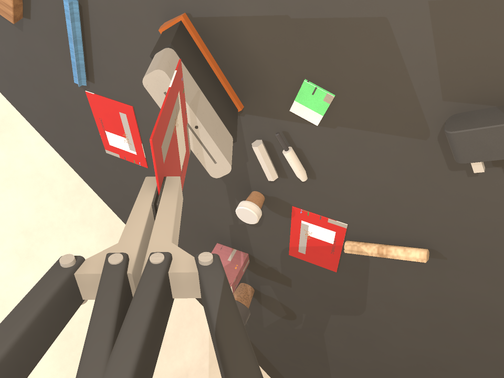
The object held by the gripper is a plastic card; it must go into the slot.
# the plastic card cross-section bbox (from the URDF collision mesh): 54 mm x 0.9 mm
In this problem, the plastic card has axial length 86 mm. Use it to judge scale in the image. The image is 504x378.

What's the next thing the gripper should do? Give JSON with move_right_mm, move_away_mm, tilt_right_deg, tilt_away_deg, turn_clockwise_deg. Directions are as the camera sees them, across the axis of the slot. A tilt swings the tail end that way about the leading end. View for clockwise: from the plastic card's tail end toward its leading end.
{"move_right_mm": 6.3, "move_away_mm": 18.4, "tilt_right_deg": 0, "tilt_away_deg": 1, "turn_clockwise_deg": -29}
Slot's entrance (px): (191, 129)
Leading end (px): (185, 107)
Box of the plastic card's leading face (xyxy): [179, 61, 190, 148]
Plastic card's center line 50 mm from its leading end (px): (173, 153)
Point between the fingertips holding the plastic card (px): (164, 188)
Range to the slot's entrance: 27.1 cm
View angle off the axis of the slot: 29°
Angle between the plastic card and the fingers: 1°
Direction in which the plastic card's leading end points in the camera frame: [-0.01, -0.57, 0.82]
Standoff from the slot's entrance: 11 mm
